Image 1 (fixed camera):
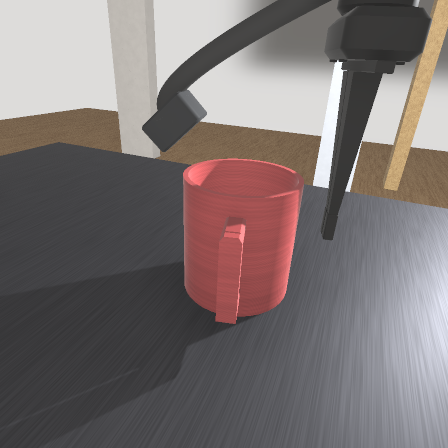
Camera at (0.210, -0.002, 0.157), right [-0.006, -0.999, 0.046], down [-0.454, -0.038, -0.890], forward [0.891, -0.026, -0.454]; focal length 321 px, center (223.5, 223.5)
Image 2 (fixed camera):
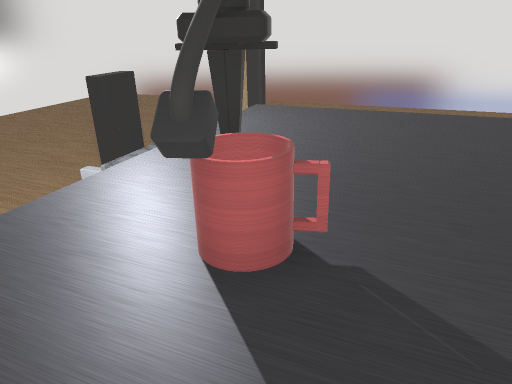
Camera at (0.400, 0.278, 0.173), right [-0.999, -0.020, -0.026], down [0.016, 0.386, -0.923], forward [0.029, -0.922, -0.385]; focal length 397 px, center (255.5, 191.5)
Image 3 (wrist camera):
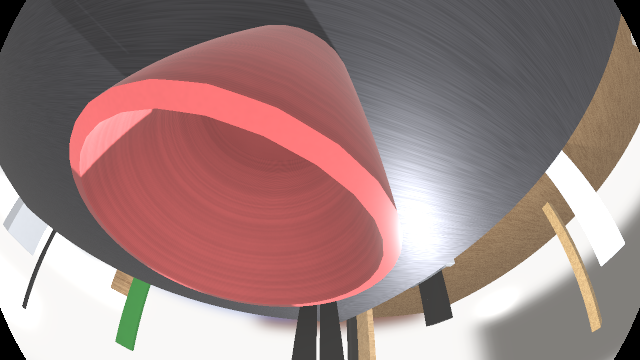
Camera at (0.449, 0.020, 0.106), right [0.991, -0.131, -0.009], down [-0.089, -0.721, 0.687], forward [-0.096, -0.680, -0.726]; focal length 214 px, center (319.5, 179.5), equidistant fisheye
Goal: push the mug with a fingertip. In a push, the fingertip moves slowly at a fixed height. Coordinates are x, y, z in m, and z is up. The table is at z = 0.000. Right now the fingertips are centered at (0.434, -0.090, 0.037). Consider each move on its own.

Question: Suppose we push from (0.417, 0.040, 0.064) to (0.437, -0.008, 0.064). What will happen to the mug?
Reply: It slides, and turns clockwise by about 25° (seen from above).

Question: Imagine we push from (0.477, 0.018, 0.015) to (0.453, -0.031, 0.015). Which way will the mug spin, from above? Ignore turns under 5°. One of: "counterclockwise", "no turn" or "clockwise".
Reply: clockwise

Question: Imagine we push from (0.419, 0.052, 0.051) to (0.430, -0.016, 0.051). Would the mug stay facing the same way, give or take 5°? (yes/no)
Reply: no
